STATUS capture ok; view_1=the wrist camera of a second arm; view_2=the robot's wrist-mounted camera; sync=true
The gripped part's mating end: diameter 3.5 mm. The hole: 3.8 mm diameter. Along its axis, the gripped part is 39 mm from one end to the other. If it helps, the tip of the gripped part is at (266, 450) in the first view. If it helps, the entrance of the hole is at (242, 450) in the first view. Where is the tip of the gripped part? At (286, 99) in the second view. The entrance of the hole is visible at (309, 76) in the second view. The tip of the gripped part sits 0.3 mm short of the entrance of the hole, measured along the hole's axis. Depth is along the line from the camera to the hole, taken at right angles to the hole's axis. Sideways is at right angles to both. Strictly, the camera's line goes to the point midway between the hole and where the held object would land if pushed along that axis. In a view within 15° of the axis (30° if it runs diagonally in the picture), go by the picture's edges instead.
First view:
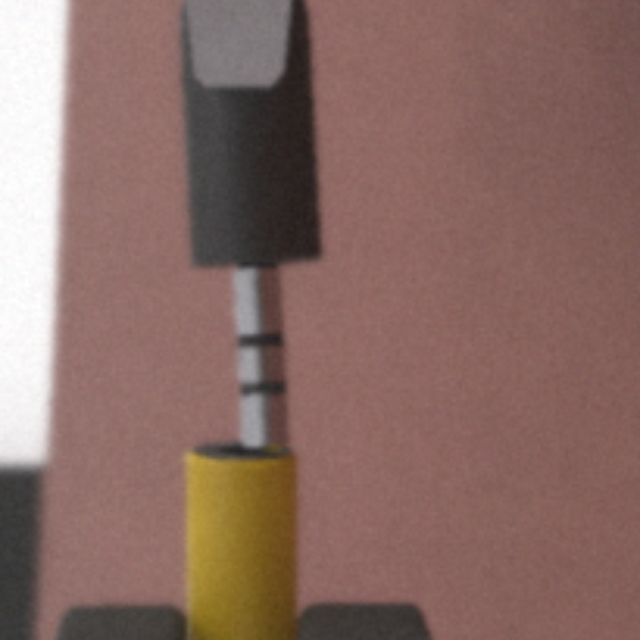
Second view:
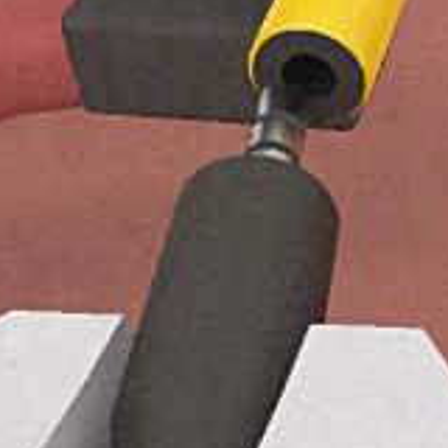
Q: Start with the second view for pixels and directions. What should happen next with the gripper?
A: Tilt the gripped part's back end 5° left and 6° away from the camera, pivoting on its leading end. Shift the gripped part 0.8 mm right and 2.4 mm toward the camera. Then slide it straight in.
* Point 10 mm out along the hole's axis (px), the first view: (242, 318)
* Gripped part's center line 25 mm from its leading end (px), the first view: (249, 116)
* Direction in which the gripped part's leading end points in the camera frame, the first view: [0.05, 1.00, -0.04]
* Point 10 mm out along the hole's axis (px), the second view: (272, 164)
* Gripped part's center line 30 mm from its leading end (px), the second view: (217, 398)
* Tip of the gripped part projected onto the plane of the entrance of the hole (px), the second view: (287, 97)
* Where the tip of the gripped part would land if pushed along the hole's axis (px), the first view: (266, 455)
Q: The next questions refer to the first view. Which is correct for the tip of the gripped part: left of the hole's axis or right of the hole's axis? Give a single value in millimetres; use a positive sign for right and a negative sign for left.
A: 1.8
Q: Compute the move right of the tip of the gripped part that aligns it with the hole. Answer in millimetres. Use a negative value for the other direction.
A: -1.8
